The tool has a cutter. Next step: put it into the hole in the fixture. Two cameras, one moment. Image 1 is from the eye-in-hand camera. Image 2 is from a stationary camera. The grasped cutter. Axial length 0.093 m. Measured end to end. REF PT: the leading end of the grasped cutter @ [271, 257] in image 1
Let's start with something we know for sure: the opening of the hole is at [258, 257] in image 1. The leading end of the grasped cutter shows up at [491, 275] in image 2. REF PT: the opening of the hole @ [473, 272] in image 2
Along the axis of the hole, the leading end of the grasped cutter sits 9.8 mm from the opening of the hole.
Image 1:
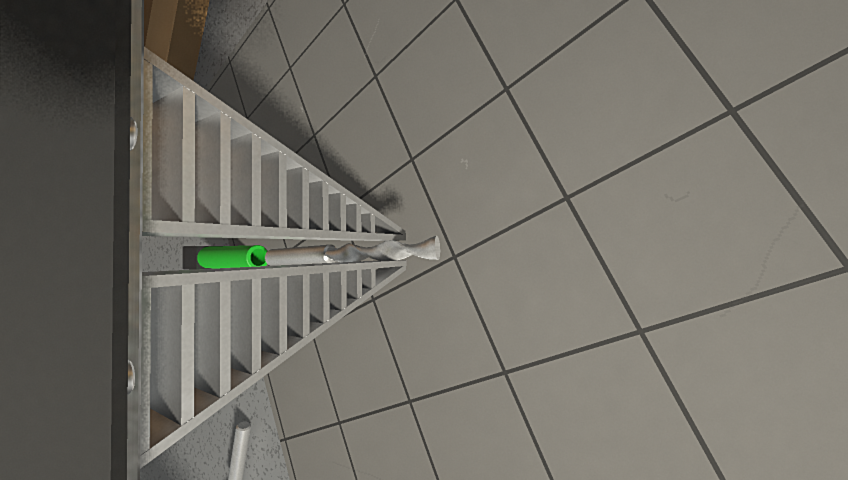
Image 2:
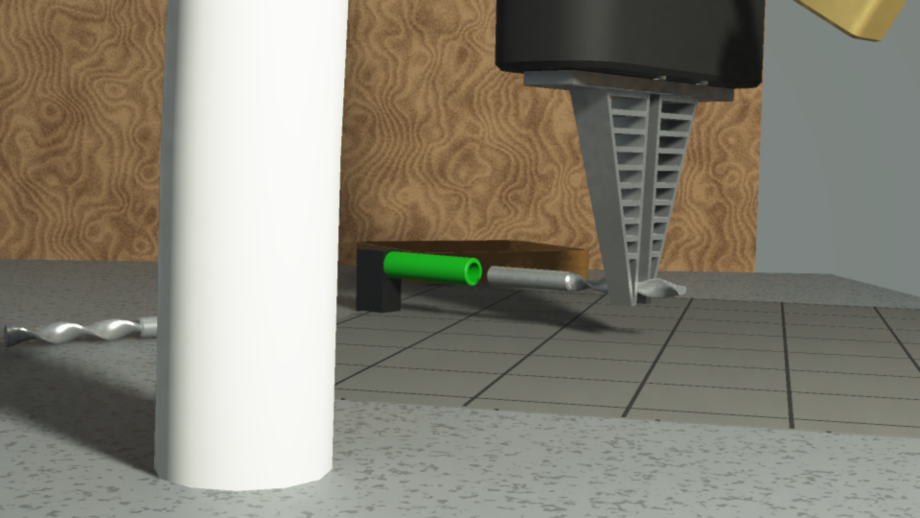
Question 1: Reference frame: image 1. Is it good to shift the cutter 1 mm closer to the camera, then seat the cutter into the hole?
Not yet. Swing the cutter's back end 2.1 degrees down in the image, pivoting on its leading end. Then make that move, and guide it straight in.
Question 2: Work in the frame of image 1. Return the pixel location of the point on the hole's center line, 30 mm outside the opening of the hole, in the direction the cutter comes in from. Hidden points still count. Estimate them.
[297, 257]
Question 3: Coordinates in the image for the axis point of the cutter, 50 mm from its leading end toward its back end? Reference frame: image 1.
[346, 253]
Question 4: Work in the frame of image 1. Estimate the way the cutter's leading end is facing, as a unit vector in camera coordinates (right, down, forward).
[-0.84, 0.06, 0.53]
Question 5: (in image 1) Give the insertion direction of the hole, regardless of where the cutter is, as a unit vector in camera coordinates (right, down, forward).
[-0.85, 0.03, 0.53]
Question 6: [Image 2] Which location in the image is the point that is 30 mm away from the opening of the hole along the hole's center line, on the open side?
[528, 277]
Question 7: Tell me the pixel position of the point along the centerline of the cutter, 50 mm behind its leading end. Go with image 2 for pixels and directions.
[589, 283]
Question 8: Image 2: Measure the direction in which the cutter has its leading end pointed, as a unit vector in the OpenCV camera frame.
[-0.81, -0.06, 0.59]
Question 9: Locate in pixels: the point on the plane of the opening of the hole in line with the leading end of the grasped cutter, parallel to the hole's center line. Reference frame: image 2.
[473, 273]
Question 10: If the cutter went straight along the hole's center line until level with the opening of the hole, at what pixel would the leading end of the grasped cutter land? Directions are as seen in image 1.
[259, 257]
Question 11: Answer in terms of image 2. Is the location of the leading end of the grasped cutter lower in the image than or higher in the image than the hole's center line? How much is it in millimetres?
lower, 1 mm
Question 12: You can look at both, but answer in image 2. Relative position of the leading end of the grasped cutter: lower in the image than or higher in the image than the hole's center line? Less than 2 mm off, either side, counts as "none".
none
